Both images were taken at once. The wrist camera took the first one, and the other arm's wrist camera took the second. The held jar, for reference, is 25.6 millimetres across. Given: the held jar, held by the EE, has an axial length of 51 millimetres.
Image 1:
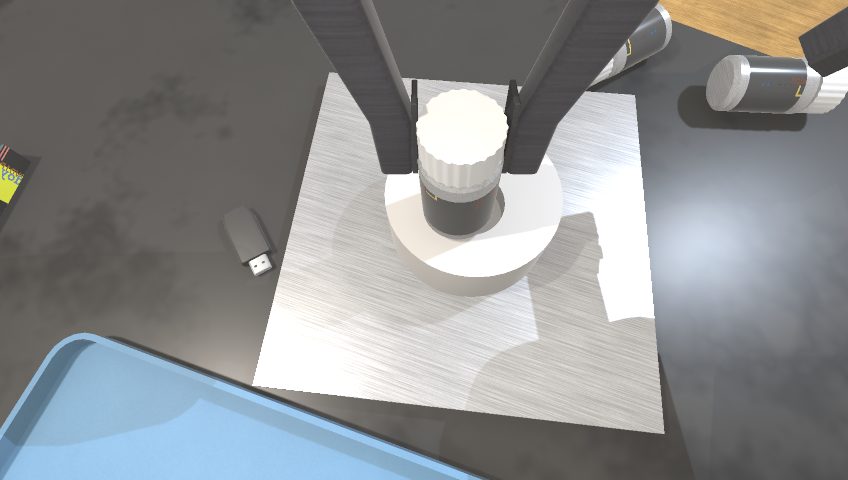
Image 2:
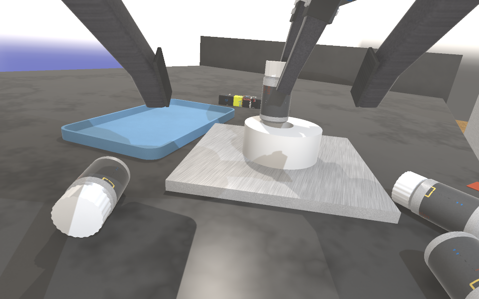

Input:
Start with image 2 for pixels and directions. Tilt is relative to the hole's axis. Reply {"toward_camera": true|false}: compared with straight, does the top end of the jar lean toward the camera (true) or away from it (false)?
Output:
{"toward_camera": false}
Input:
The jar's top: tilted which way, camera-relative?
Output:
Away from the camera.
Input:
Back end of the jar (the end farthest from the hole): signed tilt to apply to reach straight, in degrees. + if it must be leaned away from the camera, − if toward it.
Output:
-2°
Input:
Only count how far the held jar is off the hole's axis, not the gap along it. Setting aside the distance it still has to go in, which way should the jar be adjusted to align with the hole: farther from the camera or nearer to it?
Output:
Nearer
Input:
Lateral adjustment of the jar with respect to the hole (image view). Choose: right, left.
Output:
Right
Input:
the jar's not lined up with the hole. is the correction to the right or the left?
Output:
to the right
